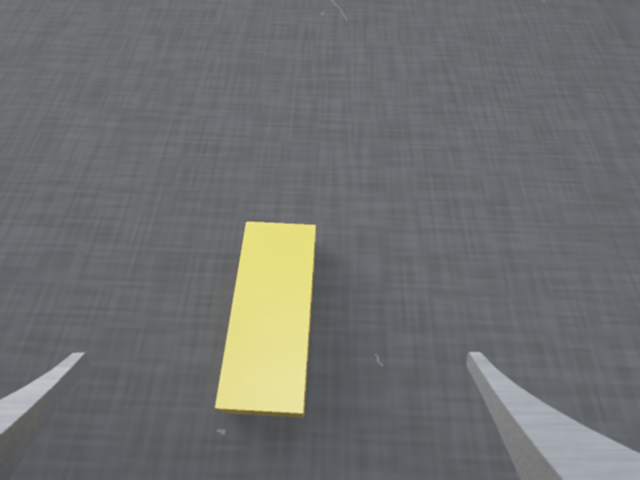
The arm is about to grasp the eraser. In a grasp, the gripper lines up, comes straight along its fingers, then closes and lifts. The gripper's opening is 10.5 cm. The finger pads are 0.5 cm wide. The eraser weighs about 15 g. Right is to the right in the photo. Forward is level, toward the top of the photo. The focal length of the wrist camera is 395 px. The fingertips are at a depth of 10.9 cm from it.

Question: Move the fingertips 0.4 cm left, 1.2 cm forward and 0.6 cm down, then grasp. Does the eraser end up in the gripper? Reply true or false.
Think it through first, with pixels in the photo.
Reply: Open fingertips: (96, 321) and (441, 321)
Their height above the table: 1.3 cm
Way in: clear.
The fingers overlap it by 0.4 cm from their tips.
Width at the pads: 2.3 cm
Once gripped, the pads press on it about 5° from head-on.
Weight: about 15 g
Center of mass: (273, 312)
The pads can hold that.
Answer: true
